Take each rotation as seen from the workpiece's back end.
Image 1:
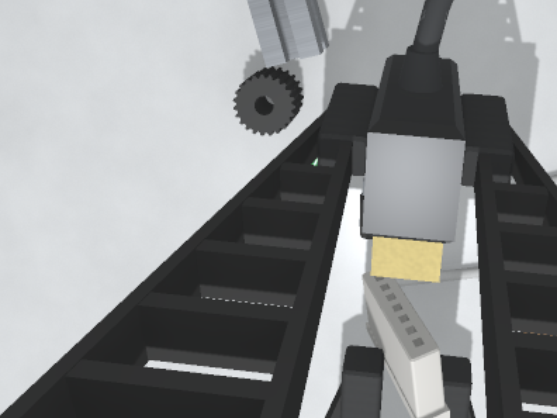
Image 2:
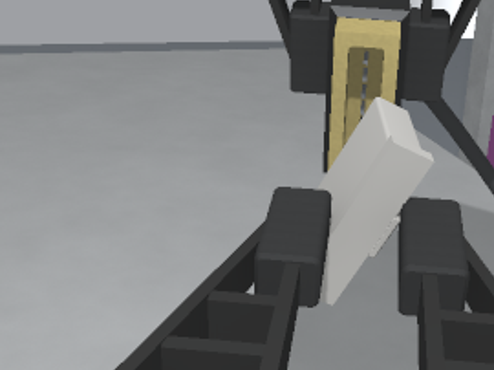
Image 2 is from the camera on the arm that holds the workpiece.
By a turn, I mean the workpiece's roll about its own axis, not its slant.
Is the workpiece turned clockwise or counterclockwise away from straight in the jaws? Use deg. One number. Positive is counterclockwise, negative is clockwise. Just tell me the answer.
-27
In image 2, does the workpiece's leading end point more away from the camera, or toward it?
away
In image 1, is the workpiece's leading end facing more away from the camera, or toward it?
toward
